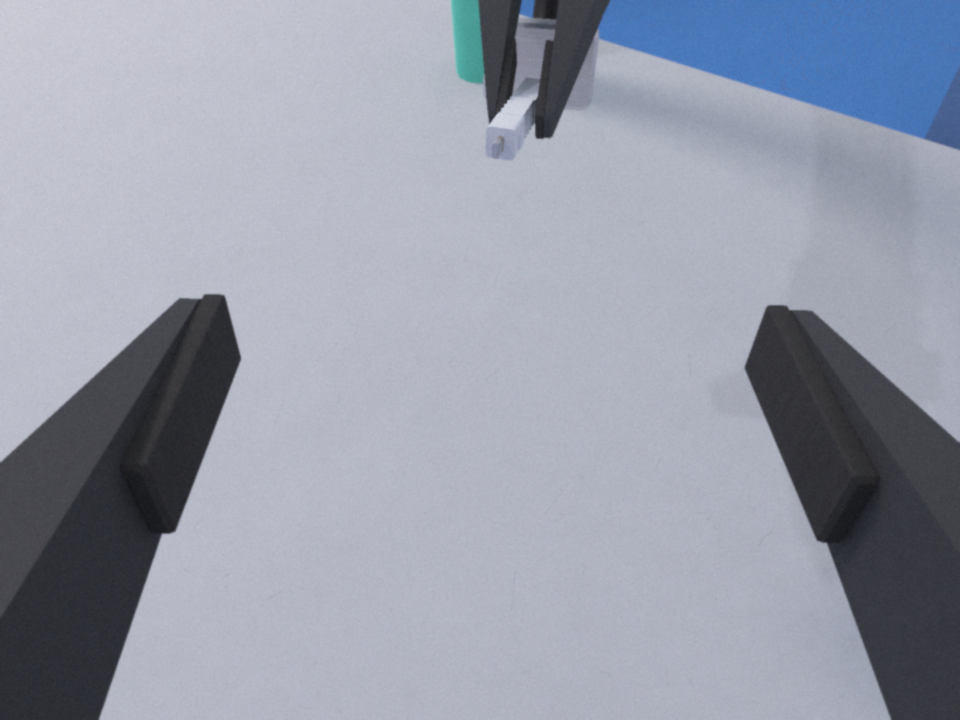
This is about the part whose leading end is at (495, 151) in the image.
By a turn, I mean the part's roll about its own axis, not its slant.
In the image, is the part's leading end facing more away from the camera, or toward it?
toward

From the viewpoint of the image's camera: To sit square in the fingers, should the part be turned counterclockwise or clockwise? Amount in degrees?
2 degrees counterclockwise

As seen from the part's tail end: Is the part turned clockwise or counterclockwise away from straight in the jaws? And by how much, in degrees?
2 degrees counterclockwise

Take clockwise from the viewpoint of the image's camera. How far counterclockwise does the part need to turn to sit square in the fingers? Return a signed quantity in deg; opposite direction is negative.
2
